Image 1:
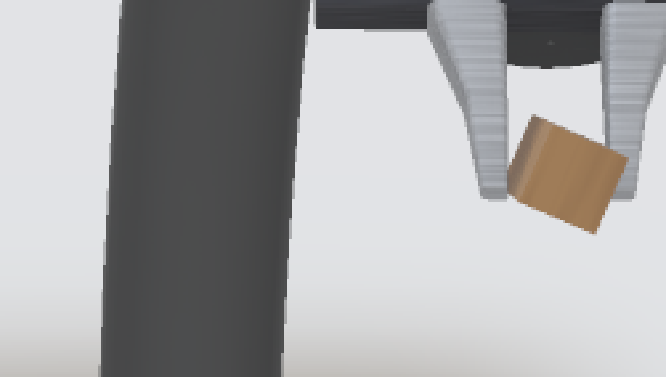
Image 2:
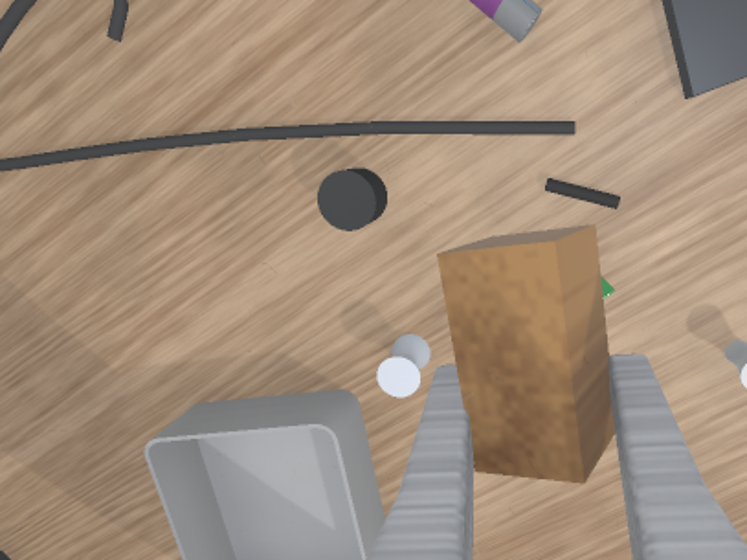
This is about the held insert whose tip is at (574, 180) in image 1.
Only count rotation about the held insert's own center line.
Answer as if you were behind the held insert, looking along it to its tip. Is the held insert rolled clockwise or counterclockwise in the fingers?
Counterclockwise

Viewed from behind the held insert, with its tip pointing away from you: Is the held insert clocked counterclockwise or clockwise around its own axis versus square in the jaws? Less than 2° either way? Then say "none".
Counterclockwise

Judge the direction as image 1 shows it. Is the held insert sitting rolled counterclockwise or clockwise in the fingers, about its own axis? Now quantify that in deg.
Clockwise, 23°

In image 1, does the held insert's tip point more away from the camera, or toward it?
Toward
